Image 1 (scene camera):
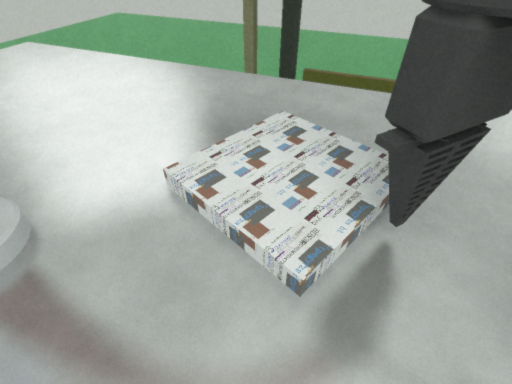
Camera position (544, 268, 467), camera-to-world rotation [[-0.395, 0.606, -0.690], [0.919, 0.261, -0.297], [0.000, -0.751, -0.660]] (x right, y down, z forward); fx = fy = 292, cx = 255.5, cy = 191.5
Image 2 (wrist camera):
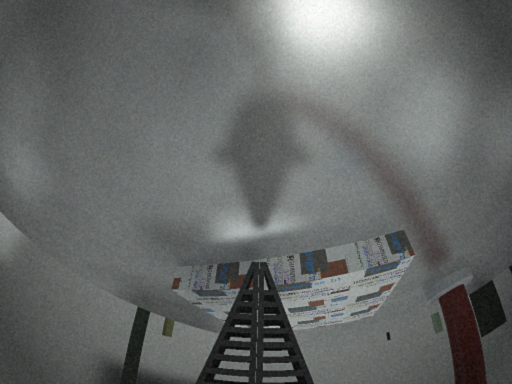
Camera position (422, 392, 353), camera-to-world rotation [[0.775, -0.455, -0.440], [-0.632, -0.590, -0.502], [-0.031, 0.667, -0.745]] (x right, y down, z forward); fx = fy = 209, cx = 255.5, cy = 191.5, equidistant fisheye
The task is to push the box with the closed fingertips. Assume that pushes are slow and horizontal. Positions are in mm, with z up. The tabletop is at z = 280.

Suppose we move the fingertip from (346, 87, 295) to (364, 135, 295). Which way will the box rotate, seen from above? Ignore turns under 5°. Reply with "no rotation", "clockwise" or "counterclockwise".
counterclockwise
